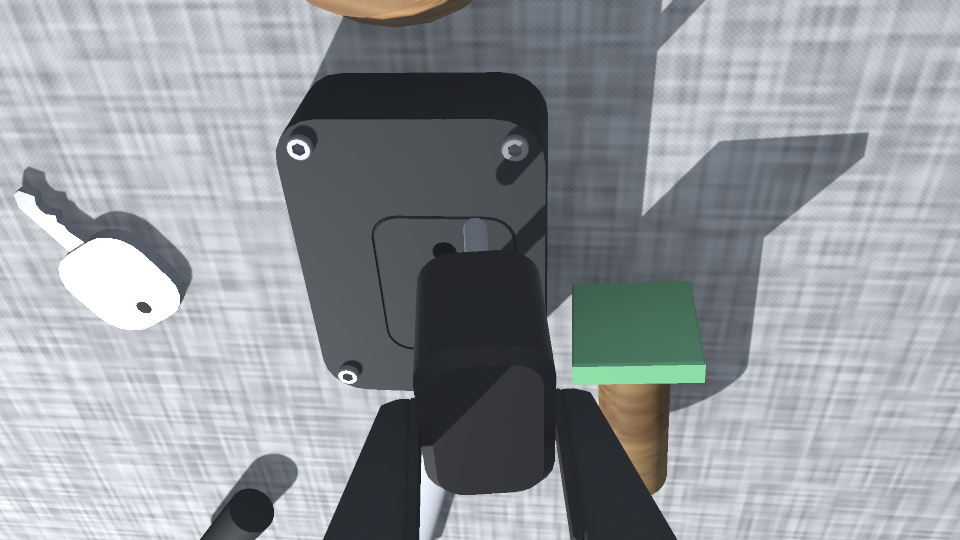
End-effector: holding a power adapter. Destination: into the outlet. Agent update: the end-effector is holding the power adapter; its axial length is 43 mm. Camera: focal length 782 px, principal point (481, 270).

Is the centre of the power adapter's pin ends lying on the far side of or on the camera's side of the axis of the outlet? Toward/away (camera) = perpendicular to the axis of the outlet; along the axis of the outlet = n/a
camera's side
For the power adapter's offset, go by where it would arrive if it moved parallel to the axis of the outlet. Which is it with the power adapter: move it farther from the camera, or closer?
Move it farther from the camera, 11.4 mm.
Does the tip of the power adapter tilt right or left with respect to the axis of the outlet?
left
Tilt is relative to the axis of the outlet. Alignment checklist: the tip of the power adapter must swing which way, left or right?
right
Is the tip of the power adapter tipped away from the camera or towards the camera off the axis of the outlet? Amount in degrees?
away, 1°
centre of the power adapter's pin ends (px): (477, 265)
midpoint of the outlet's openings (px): (447, 288)
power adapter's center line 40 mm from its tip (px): (487, 420)
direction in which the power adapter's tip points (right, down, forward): [-0.04, -0.61, 0.79]
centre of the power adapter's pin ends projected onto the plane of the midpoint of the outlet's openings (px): (479, 249)
